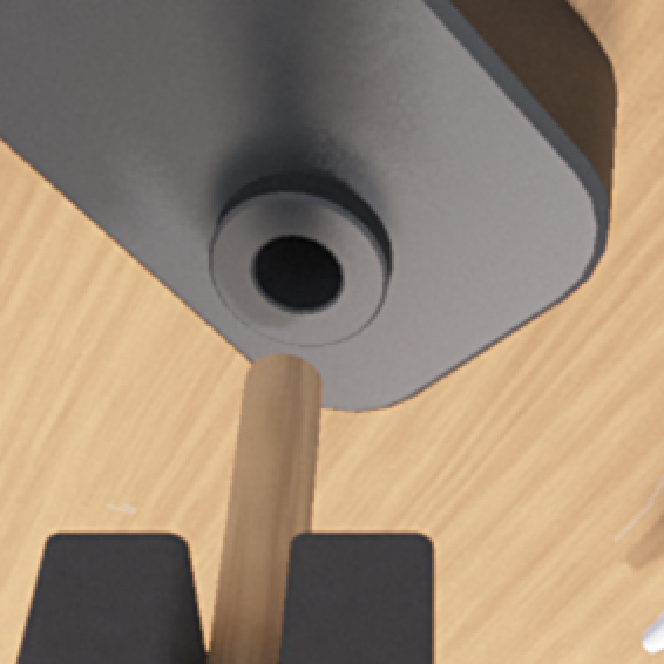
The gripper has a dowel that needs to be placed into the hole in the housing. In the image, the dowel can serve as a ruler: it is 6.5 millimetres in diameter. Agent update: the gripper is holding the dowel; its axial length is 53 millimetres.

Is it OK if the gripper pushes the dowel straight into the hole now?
Not yet. Tilt the dowel's rear end 6° left, pivoting on its leading end. Shift the dowel 1.3 mm left and 5.2 mm closer to the camera. Then slide it straight in.

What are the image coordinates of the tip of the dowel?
x=284, y=385

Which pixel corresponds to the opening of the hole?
x=297, y=275

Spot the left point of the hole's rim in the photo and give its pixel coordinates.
x=254, y=262

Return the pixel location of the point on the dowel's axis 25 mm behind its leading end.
x=260, y=603

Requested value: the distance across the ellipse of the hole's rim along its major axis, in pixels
90 px

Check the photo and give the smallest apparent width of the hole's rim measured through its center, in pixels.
72 px

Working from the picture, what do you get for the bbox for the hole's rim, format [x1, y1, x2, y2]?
[253, 237, 341, 312]

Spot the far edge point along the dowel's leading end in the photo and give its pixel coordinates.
x=275, y=414

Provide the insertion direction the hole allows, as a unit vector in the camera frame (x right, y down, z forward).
[0.10, -0.73, 0.68]

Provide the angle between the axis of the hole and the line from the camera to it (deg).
36°

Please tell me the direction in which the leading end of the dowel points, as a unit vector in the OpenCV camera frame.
[0.00, -0.74, 0.68]

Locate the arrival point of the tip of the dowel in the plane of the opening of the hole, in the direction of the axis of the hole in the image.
x=299, y=327

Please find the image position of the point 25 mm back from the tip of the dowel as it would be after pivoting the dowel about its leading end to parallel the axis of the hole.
x=225, y=601

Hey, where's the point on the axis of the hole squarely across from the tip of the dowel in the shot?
x=281, y=332

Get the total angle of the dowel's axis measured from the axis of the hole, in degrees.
6°
